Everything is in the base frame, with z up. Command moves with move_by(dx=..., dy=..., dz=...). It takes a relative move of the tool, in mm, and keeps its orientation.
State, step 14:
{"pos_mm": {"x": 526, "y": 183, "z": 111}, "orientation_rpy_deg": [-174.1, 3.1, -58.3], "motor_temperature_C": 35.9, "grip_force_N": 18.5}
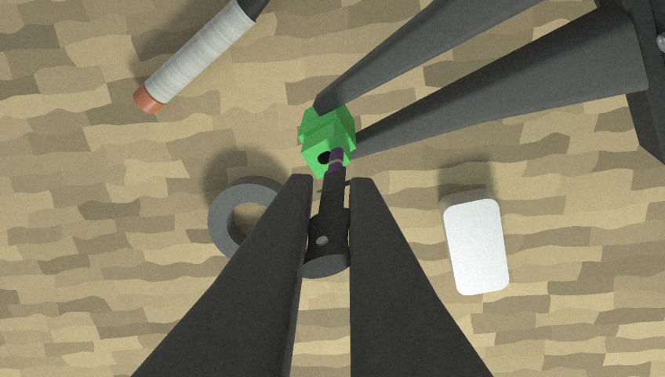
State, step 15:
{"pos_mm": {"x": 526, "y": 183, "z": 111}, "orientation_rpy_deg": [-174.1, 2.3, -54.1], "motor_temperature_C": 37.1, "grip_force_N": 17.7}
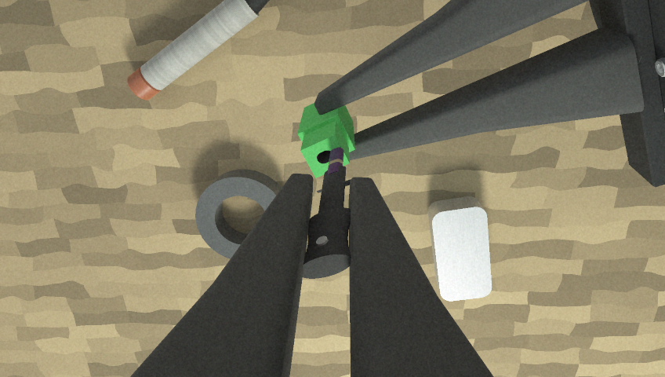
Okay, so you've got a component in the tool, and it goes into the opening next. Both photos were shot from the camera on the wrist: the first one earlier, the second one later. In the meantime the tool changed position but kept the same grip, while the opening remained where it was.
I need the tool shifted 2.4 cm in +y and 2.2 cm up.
move_by(dx=0, dy=24, dz=22)
